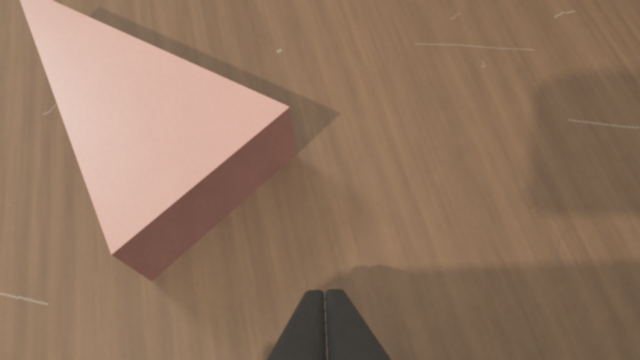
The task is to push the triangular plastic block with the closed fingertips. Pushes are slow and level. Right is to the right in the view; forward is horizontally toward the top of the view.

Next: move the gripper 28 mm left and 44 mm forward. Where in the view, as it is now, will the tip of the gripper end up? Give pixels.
(225, 141)

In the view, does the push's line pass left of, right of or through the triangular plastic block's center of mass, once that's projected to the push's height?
Right of it

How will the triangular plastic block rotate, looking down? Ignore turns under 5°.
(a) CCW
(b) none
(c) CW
a
